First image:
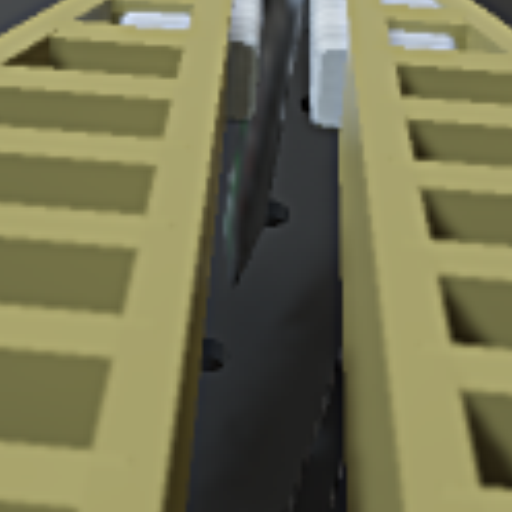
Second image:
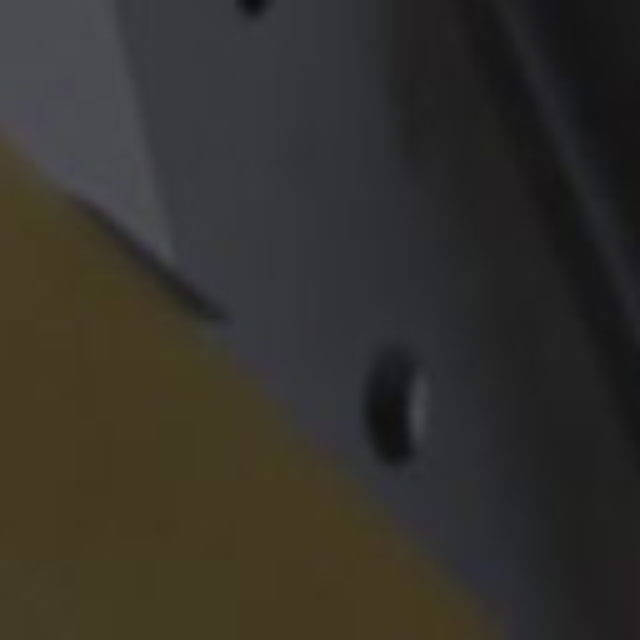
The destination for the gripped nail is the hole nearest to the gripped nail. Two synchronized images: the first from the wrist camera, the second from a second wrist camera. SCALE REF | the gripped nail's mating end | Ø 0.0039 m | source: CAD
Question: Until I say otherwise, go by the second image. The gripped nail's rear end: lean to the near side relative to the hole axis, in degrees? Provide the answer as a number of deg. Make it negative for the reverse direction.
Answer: -8
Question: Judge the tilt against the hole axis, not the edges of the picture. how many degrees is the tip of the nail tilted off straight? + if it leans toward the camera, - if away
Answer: +8°
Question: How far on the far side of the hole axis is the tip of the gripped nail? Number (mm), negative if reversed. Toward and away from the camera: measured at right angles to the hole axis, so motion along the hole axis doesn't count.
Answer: -1
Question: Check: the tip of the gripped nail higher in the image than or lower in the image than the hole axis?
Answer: Higher
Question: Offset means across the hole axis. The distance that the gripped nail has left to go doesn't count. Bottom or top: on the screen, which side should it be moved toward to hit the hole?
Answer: bottom
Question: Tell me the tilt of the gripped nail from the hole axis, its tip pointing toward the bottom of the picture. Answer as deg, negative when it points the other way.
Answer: 14
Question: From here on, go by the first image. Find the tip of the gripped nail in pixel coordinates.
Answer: (232, 285)
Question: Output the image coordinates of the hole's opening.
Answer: (203, 354)
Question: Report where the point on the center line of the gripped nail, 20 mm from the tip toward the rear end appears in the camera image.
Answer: (270, 67)
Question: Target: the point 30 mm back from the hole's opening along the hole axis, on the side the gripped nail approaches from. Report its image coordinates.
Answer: (219, 63)
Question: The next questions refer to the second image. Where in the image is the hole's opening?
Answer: (394, 404)
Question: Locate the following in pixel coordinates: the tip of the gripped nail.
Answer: (225, 323)
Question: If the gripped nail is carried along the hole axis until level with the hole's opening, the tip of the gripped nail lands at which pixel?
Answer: (415, 360)
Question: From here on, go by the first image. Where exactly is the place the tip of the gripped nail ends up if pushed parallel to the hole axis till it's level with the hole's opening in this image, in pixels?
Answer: (227, 356)
